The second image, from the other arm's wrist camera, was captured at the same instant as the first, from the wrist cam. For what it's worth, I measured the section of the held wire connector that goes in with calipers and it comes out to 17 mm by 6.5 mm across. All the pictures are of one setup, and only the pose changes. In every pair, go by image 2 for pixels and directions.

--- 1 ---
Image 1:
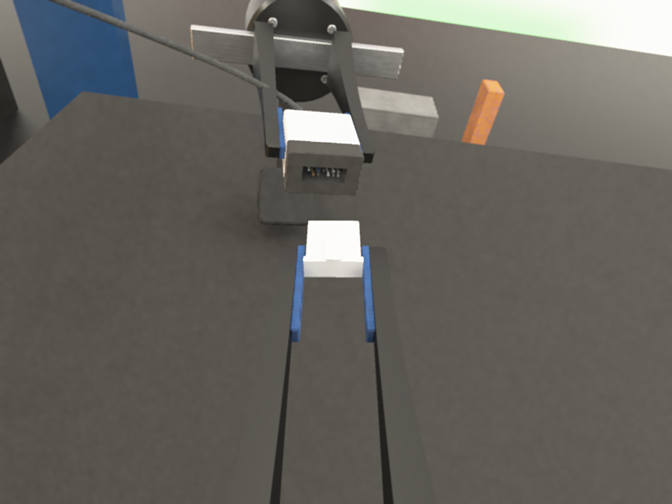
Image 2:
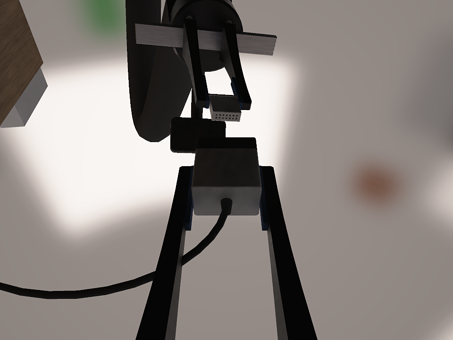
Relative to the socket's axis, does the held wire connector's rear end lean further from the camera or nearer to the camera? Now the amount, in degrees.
0 deg

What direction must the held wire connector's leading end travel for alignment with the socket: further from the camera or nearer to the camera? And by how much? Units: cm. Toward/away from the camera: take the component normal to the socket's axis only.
Further, 0.17 cm

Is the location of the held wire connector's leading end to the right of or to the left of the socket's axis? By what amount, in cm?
Right, 0.01 cm

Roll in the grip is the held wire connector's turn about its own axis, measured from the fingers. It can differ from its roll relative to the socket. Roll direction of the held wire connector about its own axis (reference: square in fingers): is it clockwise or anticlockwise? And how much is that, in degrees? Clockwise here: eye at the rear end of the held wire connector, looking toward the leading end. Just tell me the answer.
0 deg
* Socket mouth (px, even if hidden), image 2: (226, 151)

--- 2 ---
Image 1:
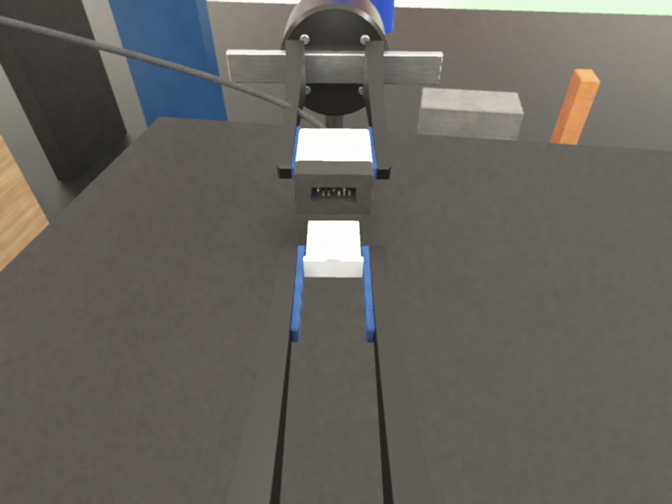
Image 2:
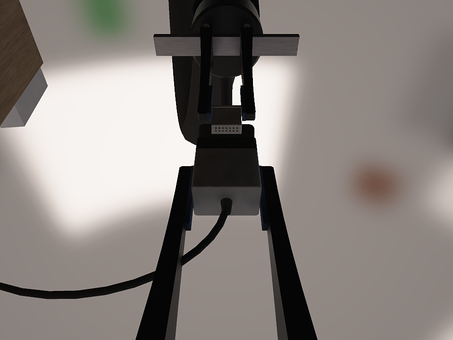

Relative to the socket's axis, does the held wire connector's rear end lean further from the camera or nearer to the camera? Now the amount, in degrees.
0 deg

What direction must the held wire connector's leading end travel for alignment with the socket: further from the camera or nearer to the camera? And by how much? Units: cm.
0.00 cm

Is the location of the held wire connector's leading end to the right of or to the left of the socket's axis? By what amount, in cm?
0.00 cm

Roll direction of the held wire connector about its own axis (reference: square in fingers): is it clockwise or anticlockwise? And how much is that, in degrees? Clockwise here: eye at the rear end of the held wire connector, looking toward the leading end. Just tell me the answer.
0 deg
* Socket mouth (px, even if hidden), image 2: (226, 151)

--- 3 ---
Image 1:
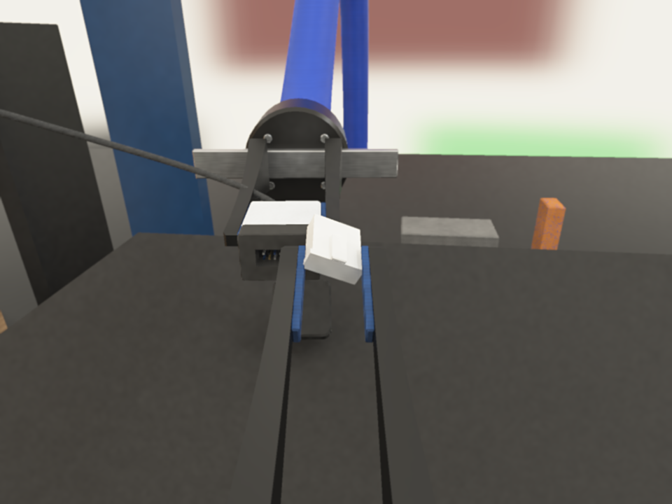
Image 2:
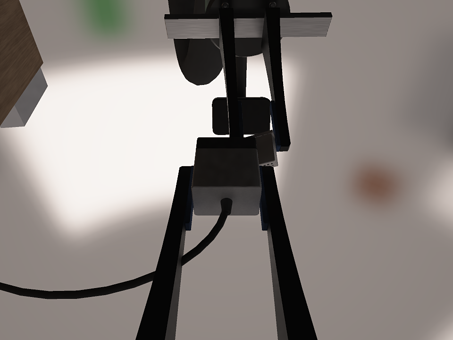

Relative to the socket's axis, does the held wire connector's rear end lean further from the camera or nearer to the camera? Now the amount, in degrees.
Nearer, 17 deg

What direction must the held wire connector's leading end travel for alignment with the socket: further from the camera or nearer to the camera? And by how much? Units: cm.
Nearer, 1.41 cm

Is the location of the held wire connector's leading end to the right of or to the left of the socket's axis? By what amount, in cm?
Right, 1.81 cm

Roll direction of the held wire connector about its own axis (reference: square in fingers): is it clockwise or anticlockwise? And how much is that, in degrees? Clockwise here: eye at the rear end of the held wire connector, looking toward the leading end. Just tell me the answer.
Clockwise, 24 deg
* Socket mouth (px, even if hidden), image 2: (226, 151)

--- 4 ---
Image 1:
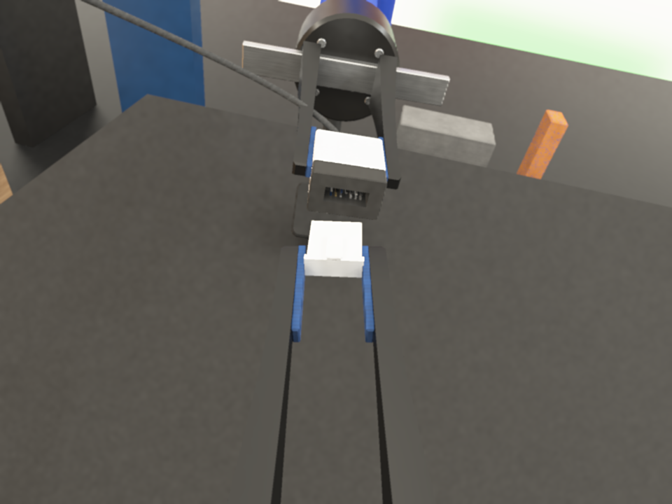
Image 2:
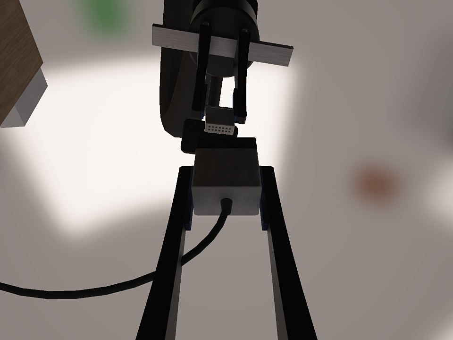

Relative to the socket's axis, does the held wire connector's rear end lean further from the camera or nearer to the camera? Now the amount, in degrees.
Further, 1 deg

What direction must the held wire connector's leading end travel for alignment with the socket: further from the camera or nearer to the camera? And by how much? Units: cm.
Nearer, 0.34 cm

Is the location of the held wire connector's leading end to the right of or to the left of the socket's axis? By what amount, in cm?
Left, 0.40 cm

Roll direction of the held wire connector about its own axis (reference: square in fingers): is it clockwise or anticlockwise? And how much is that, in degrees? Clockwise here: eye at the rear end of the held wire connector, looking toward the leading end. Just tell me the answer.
0 deg
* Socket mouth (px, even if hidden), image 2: (226, 151)
